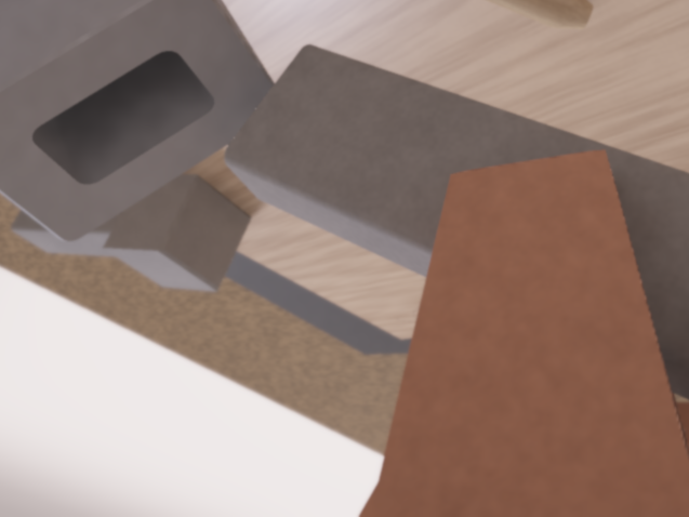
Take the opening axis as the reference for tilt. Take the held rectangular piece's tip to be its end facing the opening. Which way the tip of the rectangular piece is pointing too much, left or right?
It points too much to the left.
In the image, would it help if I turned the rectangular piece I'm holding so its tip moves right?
Yes
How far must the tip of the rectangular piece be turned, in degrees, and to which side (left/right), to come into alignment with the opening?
27 degrees, right
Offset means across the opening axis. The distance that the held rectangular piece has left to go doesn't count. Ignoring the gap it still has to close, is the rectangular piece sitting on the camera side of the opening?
No
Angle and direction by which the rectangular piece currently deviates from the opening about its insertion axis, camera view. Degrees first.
2° counterclockwise
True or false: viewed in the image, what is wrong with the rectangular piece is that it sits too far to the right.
True
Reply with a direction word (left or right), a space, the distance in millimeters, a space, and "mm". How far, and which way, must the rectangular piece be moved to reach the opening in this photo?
left 16 mm
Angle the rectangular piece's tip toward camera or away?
toward
